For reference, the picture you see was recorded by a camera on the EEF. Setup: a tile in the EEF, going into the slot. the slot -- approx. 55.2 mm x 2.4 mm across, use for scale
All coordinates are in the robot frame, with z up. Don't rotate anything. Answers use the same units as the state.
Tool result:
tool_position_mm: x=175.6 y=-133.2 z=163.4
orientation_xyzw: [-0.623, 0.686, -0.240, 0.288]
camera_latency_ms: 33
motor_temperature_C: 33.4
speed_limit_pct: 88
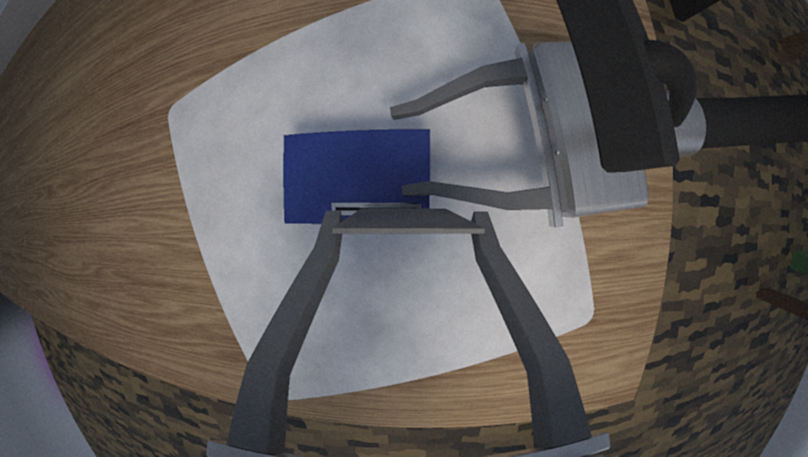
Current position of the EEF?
x=175.6 y=-133.2 z=163.4
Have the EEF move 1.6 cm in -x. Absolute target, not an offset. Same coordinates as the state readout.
x=159.6 y=-133.2 z=163.4
